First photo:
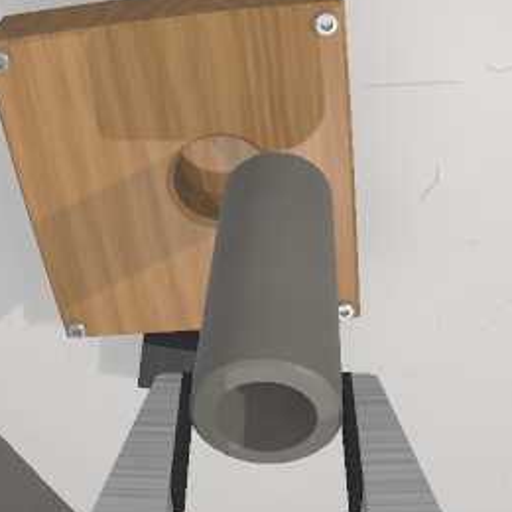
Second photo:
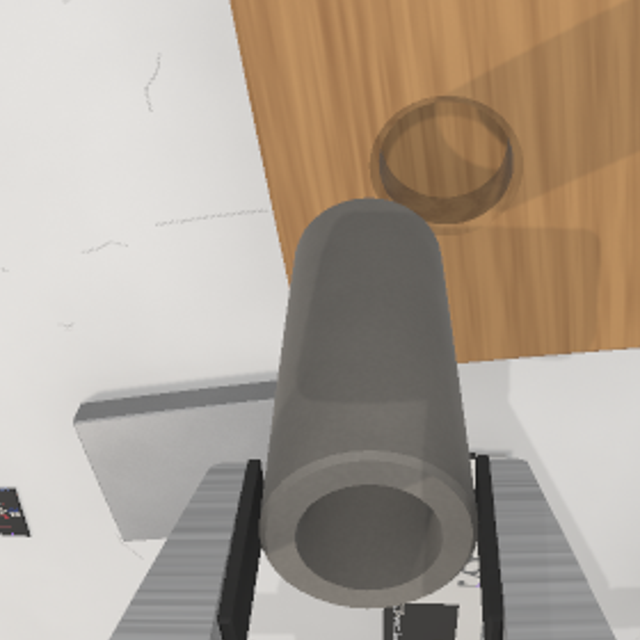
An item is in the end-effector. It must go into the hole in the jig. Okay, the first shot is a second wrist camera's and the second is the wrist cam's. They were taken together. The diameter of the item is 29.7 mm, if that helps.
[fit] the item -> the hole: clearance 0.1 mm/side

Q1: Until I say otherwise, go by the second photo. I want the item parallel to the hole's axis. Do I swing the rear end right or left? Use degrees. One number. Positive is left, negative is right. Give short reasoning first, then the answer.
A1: Leading end at (368, 265)
50 mm back along its center line: (368, 414)
If it were straight, that would be at (355, 414)
The difference has a component of 12.6 px right
At about 6.36 px/mm, that's 12.6 / 6.36 = 2.0 mm
Its rear end leans asin(2.0 / 50) = 2° that way, so its leading end points left
Answer: 2
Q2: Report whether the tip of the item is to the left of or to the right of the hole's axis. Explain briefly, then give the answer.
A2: Leading end at (368, 265), hole at (446, 167)
Gap along the axis ≈ 26.5 mm
Pushed straight in, it lands at (372, 210)
Its miss has a component of 73.3 px left
Scale that way ≈ 4.5 px/mm
Offset = 73.3 / 4.5 = 16.3 mm
Answer: Left
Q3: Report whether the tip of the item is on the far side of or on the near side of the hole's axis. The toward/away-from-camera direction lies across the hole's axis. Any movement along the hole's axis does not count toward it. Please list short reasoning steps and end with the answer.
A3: The second photo: leading end at (368, 265), hole at (446, 167)
The first photo: leading end at (277, 200), hole at (221, 182)
Let g be the gap along the axis, d the offset away from the second photo's camera, and s the offset to the right in the second photo
s ≈ -16.3 mm
In the second photo it looks 18.2 mm out along the axis: 0.37 g + 0.92 d + 0.1 s = 18.2
In the first photo it looks 3.3 mm out along the axis: 0.51 g - 0.85 d + 0.07 s = 3.3
Solving: g = 26.7 mm, d = 10.8 mm
Answer: Far side
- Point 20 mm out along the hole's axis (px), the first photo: (218, 219)
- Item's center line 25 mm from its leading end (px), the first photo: (274, 255)
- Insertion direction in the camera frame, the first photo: [0.00, -0.57, 0.82]
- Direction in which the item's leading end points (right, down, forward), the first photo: [0.04, -0.57, 0.82]
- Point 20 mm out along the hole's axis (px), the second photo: (449, 204)
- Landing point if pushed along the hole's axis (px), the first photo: (276, 153)
